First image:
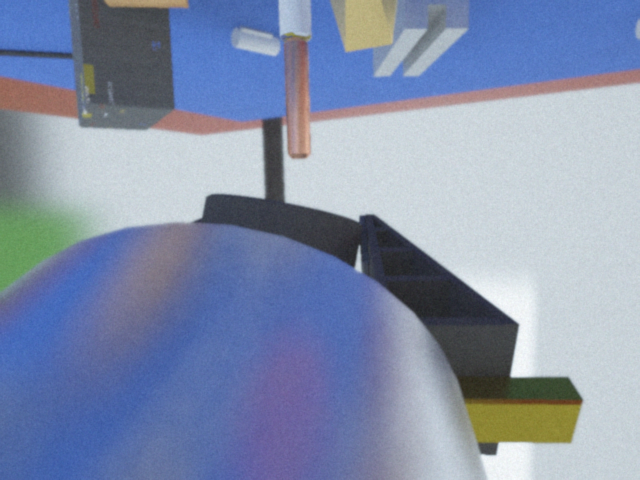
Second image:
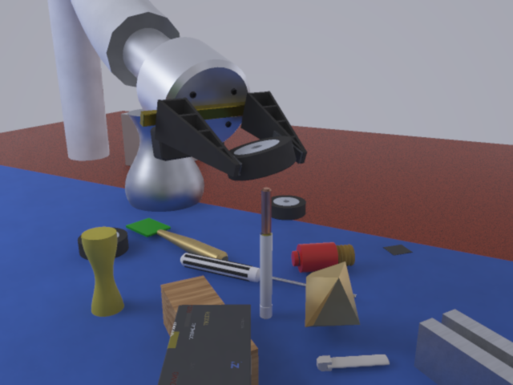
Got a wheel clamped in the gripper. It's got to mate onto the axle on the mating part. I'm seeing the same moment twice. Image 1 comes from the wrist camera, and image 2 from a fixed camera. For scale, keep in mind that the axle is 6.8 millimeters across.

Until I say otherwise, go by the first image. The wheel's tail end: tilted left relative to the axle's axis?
Yes
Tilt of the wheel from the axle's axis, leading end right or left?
Right
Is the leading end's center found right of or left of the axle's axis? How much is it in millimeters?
Left, 4.5 mm
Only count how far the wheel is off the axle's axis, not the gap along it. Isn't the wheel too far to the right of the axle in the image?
No
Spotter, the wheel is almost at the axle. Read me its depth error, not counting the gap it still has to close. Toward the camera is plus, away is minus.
-2.3 mm
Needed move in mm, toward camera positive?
2.3 mm
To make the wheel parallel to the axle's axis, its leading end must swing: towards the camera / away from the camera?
Towards
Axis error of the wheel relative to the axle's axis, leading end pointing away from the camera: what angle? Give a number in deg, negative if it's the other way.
+8
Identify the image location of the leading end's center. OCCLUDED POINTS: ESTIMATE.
(285, 211)
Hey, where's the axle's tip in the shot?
(299, 159)
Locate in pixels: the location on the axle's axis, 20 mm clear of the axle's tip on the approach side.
(301, 228)
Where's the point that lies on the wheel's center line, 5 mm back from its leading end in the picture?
(282, 227)
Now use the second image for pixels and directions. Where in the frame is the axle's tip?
(266, 188)
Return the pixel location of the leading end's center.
(262, 168)
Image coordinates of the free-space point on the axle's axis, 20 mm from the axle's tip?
(266, 159)
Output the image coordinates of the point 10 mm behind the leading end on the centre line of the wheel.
(258, 154)
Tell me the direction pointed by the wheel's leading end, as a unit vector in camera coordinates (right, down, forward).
[0.25, 0.92, 0.28]
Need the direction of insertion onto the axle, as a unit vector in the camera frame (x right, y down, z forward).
[0.00, 0.95, 0.31]
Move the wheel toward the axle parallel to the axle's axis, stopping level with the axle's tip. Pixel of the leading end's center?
(262, 190)
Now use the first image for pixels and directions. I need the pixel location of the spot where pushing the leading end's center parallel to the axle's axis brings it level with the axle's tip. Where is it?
(283, 159)
